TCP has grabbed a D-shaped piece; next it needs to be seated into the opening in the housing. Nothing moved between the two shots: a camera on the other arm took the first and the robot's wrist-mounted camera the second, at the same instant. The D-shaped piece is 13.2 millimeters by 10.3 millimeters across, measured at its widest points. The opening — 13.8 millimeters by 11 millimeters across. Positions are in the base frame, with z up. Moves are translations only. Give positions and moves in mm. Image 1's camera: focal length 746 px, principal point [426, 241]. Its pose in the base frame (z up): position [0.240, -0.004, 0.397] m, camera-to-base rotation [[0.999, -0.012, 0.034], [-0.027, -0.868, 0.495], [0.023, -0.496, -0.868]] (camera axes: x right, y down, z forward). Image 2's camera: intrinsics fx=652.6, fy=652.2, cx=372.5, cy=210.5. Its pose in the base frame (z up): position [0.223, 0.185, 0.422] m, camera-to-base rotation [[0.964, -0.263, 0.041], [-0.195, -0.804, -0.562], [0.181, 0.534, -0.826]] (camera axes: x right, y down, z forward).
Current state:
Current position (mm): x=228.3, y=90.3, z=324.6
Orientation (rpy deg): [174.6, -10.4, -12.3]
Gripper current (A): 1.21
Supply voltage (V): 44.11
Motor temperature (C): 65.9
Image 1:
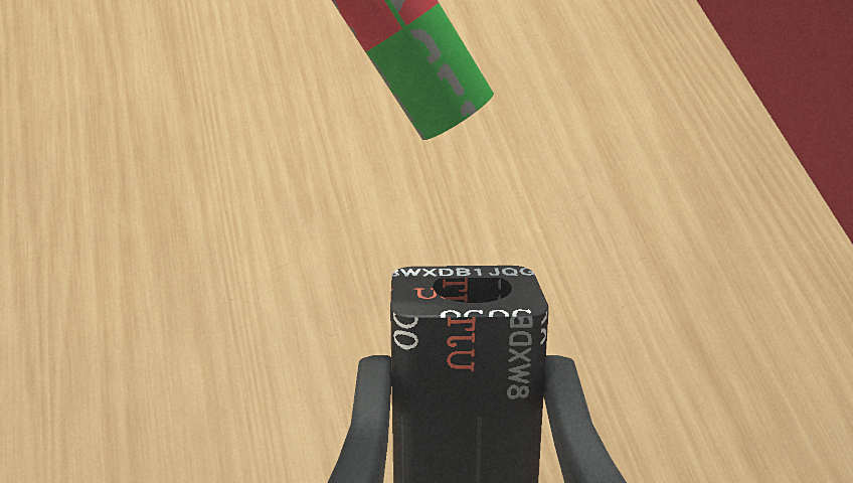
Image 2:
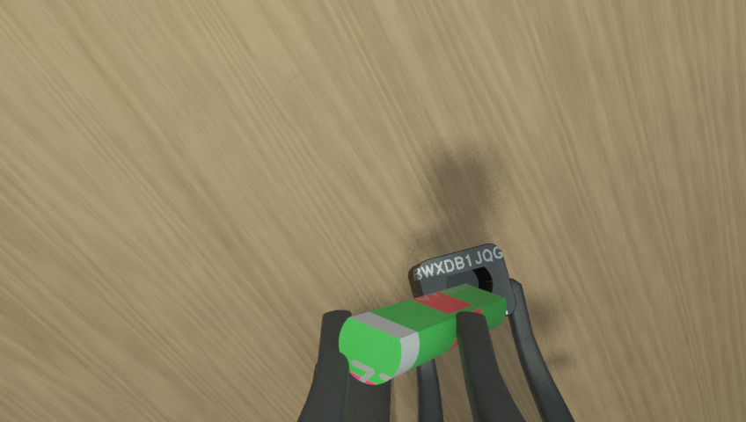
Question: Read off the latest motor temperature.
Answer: 65.9 C
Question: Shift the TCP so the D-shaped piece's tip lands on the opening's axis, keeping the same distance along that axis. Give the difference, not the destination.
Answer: x=3.4, y=3.4, z=-2.9
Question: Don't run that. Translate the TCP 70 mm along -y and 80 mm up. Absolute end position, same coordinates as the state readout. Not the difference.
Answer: x=228.3, y=20.3, z=404.6
